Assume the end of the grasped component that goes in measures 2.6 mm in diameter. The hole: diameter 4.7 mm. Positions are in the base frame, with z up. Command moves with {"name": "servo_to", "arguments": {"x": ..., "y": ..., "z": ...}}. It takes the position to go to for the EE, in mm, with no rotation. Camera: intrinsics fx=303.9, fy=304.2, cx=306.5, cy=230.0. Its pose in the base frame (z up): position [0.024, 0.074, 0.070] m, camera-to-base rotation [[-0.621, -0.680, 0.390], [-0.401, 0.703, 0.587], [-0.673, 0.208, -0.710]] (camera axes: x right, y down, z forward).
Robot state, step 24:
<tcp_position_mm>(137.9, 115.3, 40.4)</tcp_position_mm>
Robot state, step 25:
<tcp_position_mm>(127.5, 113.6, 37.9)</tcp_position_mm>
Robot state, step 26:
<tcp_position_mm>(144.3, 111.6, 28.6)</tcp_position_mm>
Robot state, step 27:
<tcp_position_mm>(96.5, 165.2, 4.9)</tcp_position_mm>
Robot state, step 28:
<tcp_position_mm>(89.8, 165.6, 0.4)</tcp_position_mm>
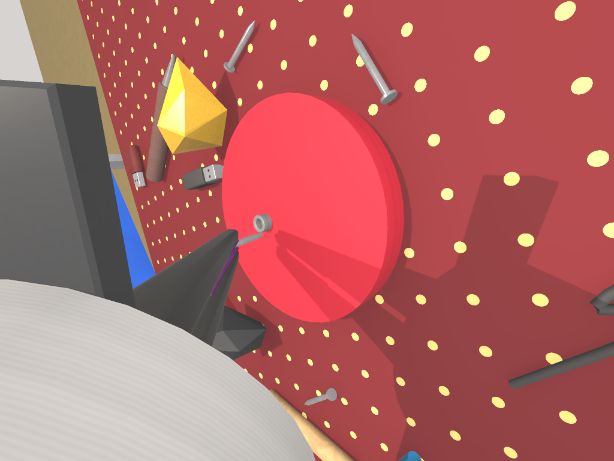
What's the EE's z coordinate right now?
0.4
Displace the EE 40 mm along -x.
{"name": "servo_to", "arguments": {"x": 49.8, "y": 165.6, "z": 0.4}}
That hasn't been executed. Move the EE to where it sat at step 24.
{"name": "servo_to", "arguments": {"x": 137.9, "y": 115.3, "z": 40.4}}
